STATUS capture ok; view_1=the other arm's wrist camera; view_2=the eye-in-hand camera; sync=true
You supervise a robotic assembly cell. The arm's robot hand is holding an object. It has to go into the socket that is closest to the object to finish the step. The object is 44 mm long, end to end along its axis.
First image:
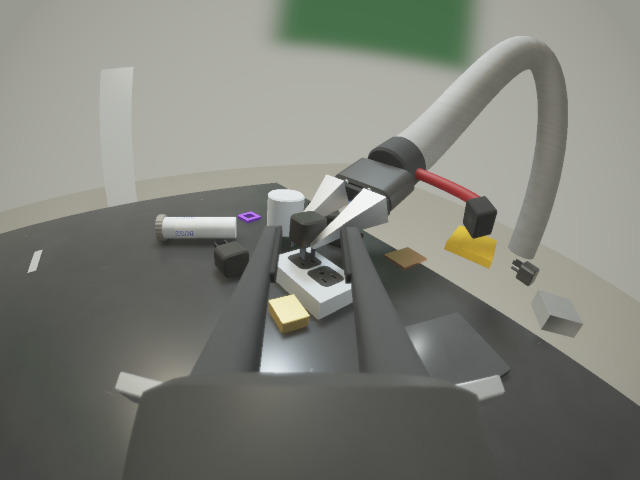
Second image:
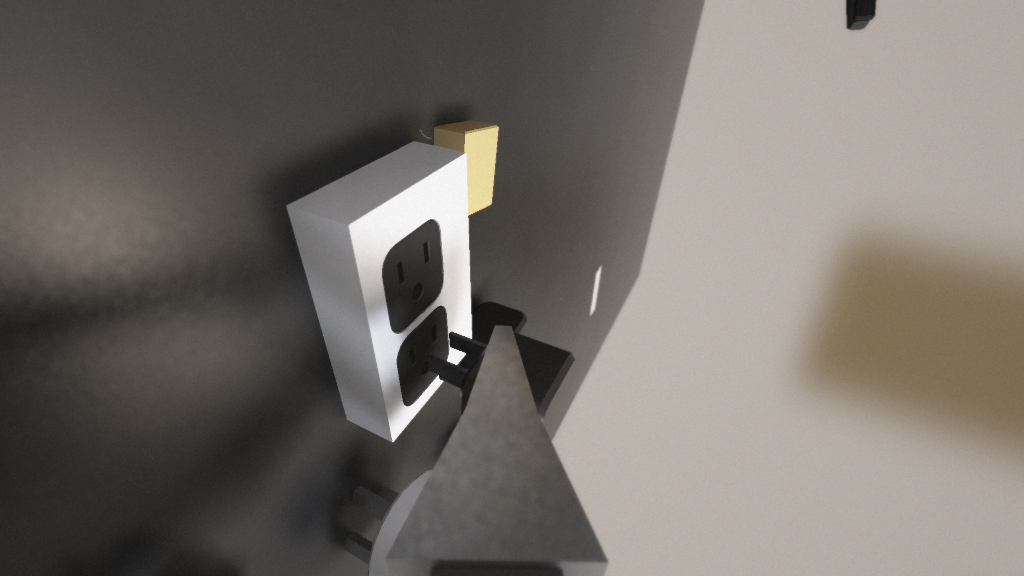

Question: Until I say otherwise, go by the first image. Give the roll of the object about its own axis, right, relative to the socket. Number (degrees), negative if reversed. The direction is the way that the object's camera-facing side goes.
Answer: 0
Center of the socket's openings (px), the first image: (304, 259)
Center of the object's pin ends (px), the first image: (304, 255)
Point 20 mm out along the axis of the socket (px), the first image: (306, 243)
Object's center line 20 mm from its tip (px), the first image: (306, 238)
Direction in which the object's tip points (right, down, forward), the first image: [-0.12, 0.89, 0.45]
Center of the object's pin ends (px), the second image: (440, 361)
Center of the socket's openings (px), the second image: (425, 355)
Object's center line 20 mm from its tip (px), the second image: (491, 381)
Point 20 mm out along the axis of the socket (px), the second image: (475, 376)
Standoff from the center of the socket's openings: 6.0 mm
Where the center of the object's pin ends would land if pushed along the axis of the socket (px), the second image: (426, 355)
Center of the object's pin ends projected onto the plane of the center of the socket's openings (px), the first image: (304, 260)
